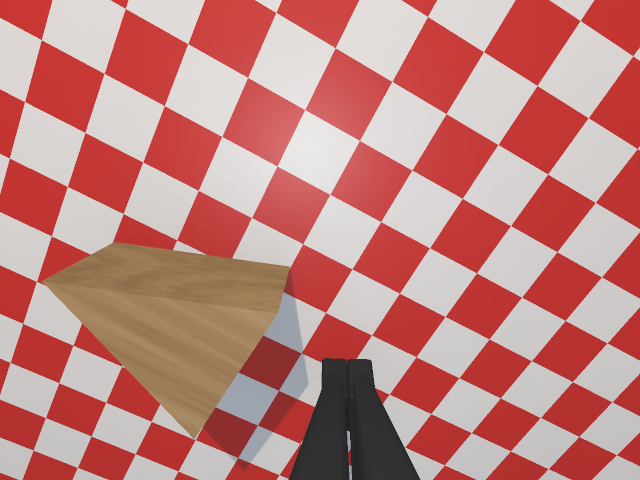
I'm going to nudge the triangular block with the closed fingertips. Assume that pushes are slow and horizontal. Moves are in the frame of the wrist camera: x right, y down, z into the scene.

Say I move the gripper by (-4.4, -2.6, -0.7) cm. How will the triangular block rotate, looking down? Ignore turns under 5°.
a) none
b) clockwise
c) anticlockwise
a

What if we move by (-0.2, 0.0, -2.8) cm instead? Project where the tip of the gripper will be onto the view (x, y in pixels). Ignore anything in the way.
(346, 408)

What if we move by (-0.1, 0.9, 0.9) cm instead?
(341, 389)
